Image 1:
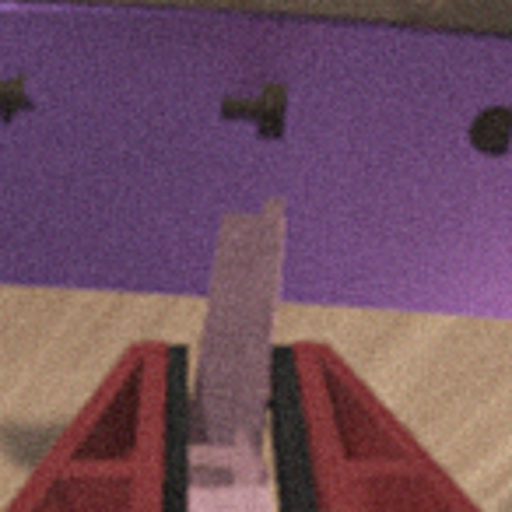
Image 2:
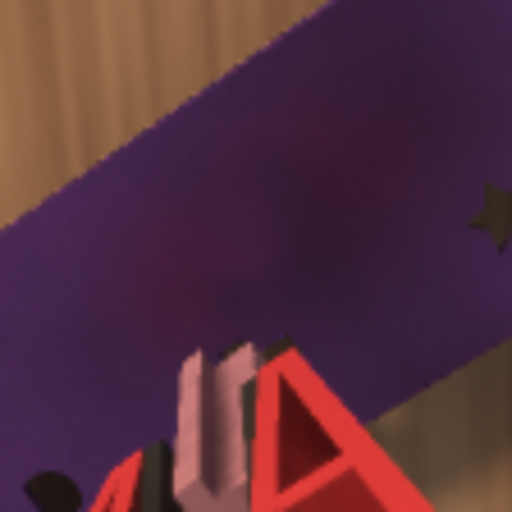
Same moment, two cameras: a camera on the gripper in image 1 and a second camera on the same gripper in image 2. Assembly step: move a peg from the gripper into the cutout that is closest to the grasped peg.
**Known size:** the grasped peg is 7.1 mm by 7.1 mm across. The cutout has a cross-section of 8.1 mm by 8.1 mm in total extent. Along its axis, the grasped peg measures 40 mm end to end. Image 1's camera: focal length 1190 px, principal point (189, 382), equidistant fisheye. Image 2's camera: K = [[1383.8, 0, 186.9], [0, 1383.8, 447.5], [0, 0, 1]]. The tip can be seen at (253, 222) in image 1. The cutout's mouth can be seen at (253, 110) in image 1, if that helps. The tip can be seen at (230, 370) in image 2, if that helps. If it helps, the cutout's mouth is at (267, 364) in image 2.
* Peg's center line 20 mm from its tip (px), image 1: (239, 324)
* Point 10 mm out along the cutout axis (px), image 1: (253, 147)
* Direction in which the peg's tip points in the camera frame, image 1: [0.11, -0.63, 0.77]
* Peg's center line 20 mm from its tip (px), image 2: (233, 426)
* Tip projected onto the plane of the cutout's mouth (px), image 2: (236, 326)
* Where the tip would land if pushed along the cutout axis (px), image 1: (253, 151)
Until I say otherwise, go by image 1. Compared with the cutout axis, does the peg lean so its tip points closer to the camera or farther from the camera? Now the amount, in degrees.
0°
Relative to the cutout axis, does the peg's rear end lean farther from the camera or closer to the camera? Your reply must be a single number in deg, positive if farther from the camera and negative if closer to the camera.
0
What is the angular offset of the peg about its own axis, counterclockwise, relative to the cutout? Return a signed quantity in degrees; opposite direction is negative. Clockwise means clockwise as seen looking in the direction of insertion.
3
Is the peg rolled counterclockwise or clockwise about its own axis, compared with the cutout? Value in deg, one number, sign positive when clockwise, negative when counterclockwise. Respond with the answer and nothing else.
-3
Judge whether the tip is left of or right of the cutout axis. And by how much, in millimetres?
0 mm
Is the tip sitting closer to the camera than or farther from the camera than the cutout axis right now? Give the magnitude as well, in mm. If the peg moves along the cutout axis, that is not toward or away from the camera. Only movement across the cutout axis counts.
6 mm farther
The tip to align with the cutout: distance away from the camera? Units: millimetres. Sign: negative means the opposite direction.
-6
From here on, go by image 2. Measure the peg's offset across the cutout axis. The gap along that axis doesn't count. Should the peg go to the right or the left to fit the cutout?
It should go to the right.
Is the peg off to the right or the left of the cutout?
It's off to the left.
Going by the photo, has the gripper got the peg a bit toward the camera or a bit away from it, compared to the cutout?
A bit toward the camera, 4 mm.
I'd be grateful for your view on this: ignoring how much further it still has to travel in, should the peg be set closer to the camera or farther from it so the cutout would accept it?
farther
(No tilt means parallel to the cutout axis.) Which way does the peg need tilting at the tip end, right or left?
Right
